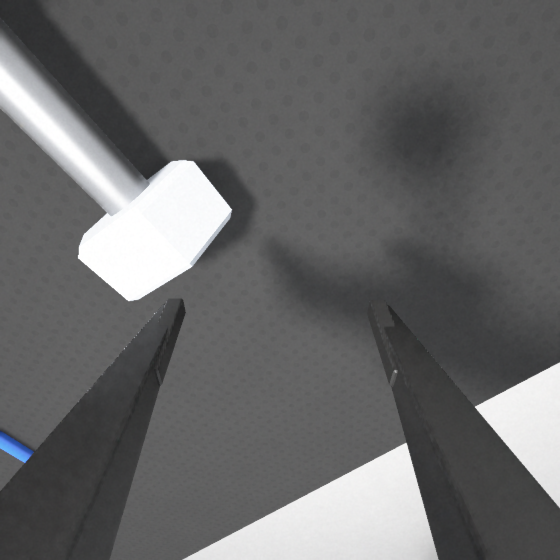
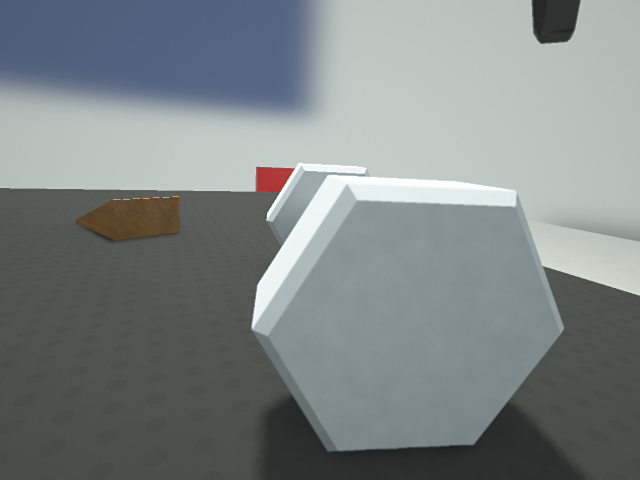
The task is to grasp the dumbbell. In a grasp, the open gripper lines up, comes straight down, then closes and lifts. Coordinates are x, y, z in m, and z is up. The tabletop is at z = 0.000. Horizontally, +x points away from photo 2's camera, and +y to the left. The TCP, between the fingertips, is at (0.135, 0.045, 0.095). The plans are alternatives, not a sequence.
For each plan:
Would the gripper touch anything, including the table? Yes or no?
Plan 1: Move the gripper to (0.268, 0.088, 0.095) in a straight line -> No
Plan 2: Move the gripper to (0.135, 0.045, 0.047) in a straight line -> Yes
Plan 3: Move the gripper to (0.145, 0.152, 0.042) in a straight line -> No
